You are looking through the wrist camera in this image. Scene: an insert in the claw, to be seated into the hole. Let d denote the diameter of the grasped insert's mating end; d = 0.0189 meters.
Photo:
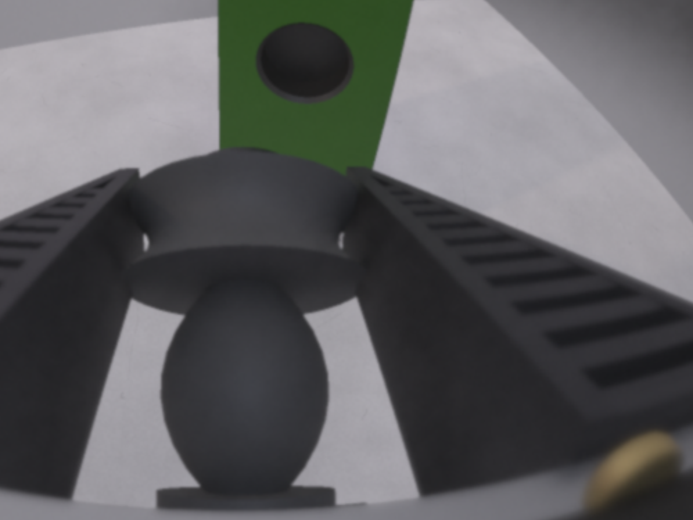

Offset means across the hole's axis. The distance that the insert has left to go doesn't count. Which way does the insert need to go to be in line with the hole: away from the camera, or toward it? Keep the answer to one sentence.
It needs to go toward the camera.
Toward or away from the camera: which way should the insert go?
Toward the camera
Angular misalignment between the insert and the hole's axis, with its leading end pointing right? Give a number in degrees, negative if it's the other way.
-11
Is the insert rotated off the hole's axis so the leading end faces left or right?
Left
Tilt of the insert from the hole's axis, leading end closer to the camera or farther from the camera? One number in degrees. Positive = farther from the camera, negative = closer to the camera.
-13
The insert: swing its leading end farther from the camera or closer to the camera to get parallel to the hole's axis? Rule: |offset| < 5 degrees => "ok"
Farther
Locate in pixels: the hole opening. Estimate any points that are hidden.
(304, 65)
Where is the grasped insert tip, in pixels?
(242, 174)
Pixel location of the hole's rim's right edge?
(348, 73)
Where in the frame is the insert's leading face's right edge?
(294, 175)
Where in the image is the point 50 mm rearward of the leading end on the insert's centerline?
(245, 480)
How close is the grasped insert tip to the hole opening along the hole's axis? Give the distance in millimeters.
32.2 mm
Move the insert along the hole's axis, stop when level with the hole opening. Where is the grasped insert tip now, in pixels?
(266, 67)
